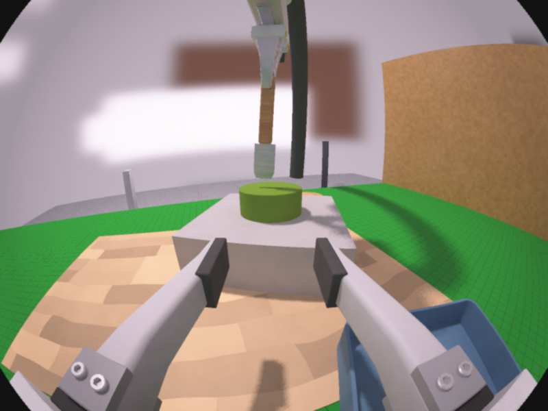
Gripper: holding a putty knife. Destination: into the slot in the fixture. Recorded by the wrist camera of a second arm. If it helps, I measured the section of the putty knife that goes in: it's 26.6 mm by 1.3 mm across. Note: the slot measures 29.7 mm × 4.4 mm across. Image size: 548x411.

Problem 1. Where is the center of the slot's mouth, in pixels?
(271, 187)
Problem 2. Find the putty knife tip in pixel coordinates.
(263, 178)
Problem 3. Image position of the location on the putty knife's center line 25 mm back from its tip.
(264, 159)
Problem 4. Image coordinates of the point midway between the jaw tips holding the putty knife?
(267, 90)
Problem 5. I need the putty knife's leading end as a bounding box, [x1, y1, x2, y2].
[256, 177, 271, 179]
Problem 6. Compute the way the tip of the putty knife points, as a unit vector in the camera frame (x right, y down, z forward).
[-0.05, 0.95, 0.32]
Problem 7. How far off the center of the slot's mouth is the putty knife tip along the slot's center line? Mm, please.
11 mm
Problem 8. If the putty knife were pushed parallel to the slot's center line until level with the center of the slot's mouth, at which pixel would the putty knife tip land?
(263, 186)
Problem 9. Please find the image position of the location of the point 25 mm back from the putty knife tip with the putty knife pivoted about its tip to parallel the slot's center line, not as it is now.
(263, 159)
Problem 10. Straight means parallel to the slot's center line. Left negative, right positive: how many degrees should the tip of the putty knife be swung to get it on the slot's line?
3.5°
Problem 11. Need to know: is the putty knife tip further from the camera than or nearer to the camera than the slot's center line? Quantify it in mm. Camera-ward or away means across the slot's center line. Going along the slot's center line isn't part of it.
Can't tell exactly from this view: probably between 6 mm nearer and 18 mm further. I'd look again from closer, or from another side.
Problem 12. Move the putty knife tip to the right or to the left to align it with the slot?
Right
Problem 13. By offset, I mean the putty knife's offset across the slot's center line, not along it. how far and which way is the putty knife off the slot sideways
9 mm left
